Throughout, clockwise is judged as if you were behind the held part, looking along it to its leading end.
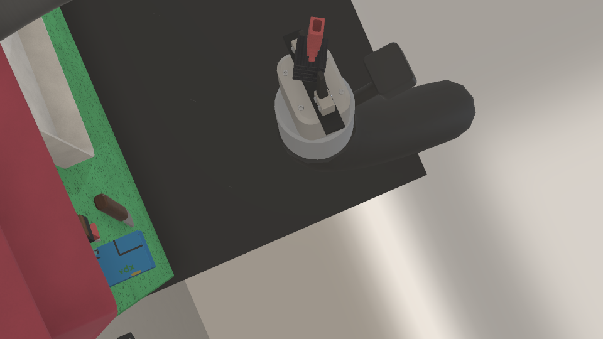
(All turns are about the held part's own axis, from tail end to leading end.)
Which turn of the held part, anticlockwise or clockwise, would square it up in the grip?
clockwise
